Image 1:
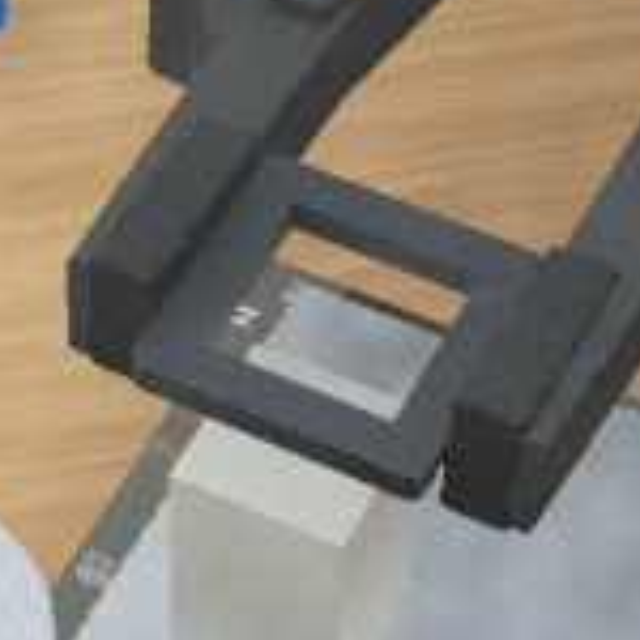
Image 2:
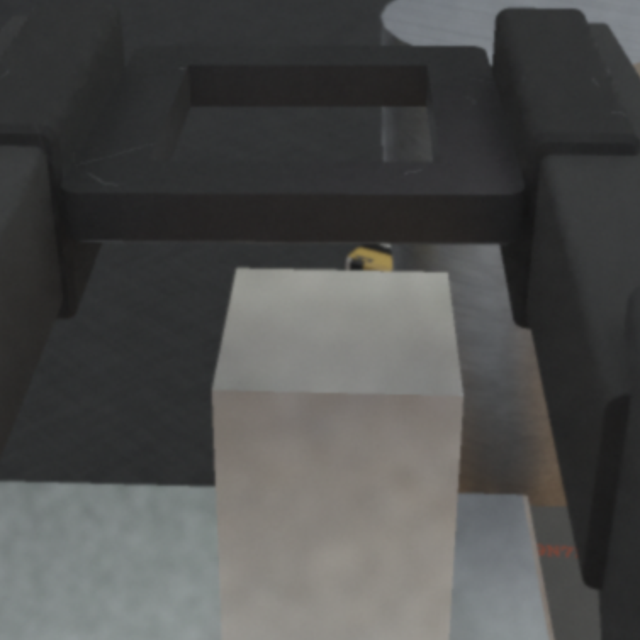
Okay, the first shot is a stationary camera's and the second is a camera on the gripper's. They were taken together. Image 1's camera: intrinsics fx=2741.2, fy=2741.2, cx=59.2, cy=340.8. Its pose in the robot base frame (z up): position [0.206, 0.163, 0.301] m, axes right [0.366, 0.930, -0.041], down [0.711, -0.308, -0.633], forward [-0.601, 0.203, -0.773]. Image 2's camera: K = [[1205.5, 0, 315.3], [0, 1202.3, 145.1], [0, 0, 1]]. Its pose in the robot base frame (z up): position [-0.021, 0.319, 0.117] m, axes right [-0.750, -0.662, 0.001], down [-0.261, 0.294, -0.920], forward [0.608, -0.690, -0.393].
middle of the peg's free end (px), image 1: [298, 441]
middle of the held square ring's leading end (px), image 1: [339, 333]
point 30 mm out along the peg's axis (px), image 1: [305, 265]
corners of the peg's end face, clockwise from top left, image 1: [255, 342], [425, 409], [343, 547], [169, 474]
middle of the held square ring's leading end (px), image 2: [302, 153]
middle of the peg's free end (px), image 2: [339, 326]
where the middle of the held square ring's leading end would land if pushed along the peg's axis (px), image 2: [303, 338]
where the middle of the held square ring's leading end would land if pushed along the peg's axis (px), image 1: [333, 438]
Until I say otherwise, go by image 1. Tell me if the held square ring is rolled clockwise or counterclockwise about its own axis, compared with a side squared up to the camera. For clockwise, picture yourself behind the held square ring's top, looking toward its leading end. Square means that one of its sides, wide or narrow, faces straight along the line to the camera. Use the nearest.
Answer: clockwise
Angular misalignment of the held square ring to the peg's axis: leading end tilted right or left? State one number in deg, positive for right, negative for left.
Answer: -1
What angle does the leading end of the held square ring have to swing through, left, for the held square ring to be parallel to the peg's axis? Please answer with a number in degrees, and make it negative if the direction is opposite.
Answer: -1
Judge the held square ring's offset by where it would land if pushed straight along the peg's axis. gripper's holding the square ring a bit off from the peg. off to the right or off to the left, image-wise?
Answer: to the right
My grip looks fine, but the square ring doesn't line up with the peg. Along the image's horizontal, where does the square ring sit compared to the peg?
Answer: To the right of it.
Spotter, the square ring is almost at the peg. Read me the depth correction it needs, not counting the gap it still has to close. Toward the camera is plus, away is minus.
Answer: +1 mm
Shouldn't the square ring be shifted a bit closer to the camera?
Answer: Yes
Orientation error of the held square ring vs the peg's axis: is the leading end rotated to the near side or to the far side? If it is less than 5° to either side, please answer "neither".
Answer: neither
